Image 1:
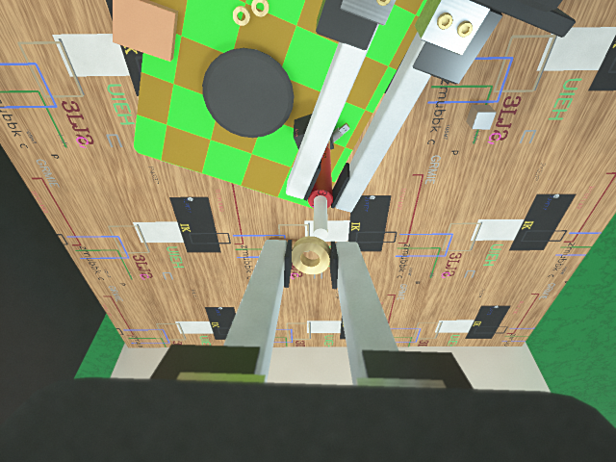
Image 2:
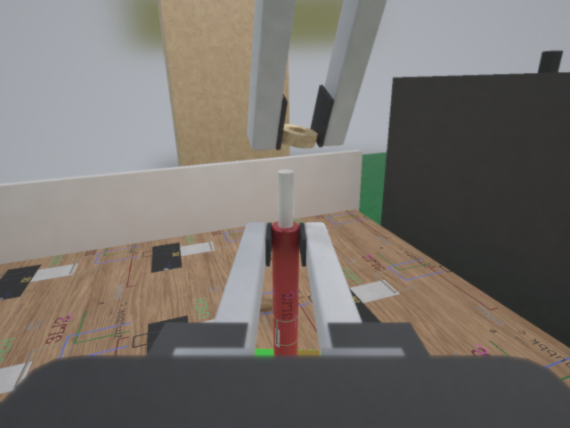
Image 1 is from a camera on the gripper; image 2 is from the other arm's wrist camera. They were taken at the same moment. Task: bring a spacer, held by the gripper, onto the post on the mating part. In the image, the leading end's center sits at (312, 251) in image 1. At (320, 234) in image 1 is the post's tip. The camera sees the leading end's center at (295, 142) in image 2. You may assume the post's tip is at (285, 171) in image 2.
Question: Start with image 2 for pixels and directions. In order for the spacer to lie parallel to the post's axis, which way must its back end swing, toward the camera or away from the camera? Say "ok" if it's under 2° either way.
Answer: Away
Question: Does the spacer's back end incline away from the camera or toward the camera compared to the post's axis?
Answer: Toward
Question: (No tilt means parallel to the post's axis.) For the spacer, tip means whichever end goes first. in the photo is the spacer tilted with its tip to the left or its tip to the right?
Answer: left
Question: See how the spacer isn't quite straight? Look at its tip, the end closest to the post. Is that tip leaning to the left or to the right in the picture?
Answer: Left
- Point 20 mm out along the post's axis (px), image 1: (321, 265)
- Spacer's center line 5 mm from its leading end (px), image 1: (310, 258)
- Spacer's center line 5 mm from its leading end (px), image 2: (297, 130)
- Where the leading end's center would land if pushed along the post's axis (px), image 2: (295, 171)
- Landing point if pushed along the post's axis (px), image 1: (312, 232)
